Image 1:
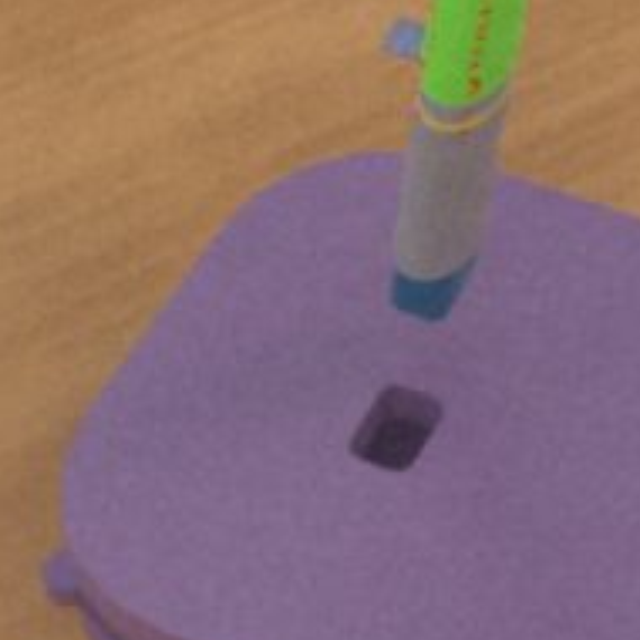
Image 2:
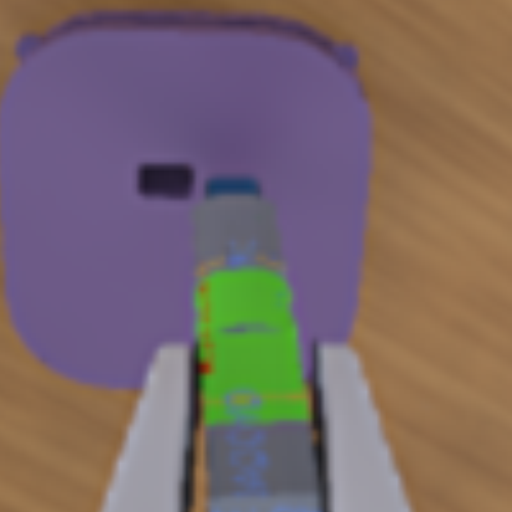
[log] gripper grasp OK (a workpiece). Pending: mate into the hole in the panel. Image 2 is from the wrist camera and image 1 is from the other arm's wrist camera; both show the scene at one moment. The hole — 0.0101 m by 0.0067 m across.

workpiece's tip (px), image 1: x=431, y=286
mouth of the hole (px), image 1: x=397, y=426
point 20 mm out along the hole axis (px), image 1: x=396, y=282
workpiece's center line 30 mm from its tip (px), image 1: x=470, y=50
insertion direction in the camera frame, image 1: [-0.02, 0.72, 0.69]
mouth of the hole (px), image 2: x=165, y=181
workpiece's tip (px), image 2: x=231, y=191
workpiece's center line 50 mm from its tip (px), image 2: x=251, y=378
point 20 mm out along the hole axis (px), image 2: x=157, y=233
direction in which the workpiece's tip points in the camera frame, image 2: [-0.07, -0.58, 0.81]
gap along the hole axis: 7.3 mm
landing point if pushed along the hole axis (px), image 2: x=232, y=174
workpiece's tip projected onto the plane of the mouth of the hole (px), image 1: x=430, y=336

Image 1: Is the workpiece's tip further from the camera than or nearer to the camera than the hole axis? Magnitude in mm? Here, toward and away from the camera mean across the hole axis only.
further, 11.3 mm

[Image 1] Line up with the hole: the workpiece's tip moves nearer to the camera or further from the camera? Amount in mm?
nearer, 11.3 mm

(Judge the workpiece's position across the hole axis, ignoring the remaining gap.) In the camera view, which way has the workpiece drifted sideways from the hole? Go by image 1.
To the right

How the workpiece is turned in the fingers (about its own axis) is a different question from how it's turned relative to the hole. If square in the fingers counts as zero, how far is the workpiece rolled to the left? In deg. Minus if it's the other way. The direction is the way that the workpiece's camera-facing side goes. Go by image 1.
0

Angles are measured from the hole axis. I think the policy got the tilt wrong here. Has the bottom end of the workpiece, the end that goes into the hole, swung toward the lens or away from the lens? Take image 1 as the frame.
toward

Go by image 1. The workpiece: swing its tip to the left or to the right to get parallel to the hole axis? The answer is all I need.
right

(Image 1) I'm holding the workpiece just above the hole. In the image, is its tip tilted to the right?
No
